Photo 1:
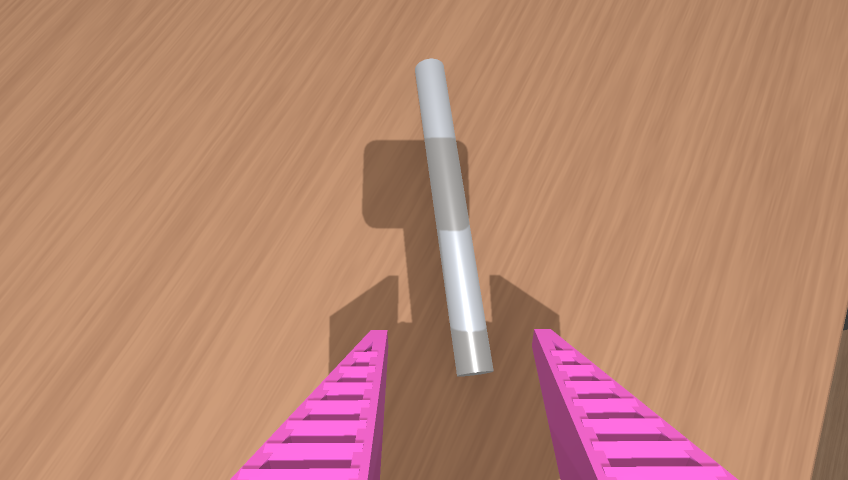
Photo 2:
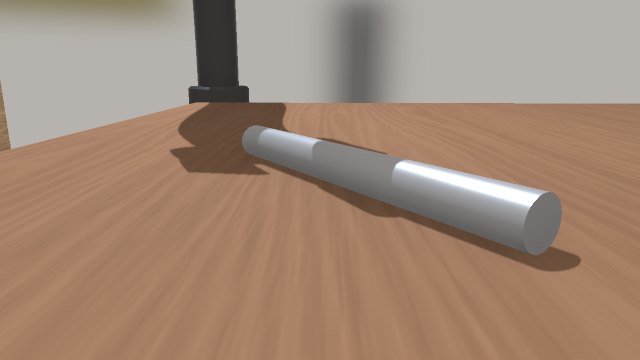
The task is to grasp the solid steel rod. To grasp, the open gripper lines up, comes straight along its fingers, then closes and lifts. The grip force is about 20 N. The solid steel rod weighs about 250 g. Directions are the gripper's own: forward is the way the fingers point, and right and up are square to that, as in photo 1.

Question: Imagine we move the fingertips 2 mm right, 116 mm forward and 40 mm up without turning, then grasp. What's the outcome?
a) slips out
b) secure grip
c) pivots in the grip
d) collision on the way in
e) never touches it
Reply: e
